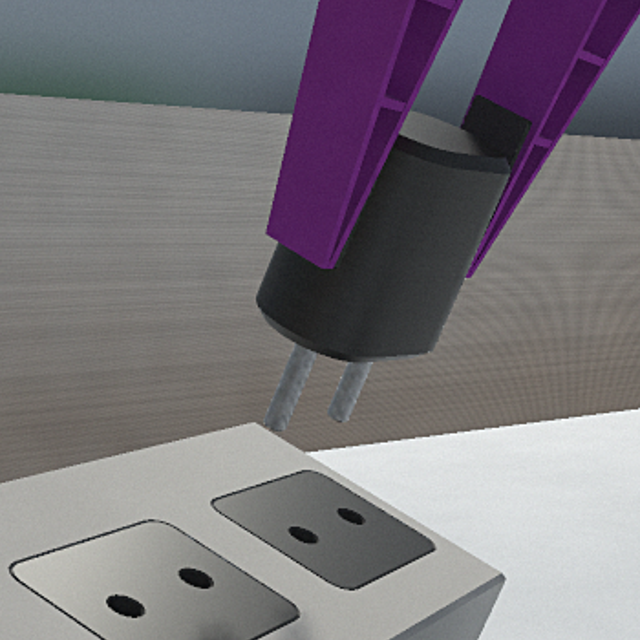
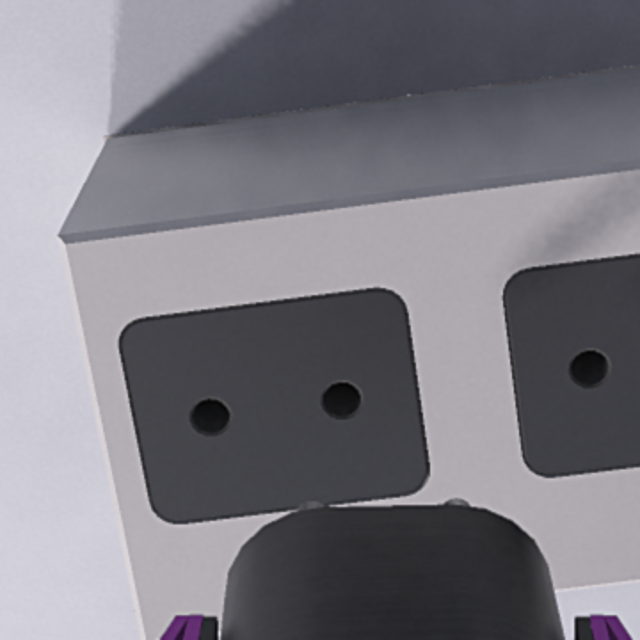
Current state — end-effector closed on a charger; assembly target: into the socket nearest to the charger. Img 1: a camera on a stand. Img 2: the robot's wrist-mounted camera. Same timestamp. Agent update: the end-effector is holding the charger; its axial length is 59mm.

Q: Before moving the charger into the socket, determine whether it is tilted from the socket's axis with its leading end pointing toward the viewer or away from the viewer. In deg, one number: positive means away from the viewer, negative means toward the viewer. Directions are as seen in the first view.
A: 1
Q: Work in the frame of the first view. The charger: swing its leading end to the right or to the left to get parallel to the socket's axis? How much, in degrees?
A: left, 1°
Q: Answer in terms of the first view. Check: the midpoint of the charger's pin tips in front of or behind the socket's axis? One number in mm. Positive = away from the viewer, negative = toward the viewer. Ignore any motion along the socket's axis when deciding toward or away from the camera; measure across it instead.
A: -10.9
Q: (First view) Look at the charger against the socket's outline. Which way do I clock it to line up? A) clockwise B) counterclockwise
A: B
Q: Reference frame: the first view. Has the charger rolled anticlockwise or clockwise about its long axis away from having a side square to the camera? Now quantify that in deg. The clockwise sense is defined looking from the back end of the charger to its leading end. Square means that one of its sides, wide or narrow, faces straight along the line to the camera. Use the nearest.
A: clockwise, 32°
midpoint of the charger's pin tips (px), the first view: (306, 422)
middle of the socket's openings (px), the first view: (328, 525)
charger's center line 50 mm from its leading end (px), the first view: (410, 174)
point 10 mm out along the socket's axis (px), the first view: (348, 480)
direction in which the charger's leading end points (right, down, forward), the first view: [-0.40, 0.90, 0.18]
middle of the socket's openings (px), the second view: (276, 408)
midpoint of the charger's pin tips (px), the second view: (383, 512)
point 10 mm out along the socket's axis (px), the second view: (272, 441)
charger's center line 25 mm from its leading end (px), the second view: (390, 621)
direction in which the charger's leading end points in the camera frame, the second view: [-0.04, -0.29, 0.96]
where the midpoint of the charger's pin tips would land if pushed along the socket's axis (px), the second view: (383, 436)
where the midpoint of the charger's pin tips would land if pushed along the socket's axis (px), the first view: (262, 523)
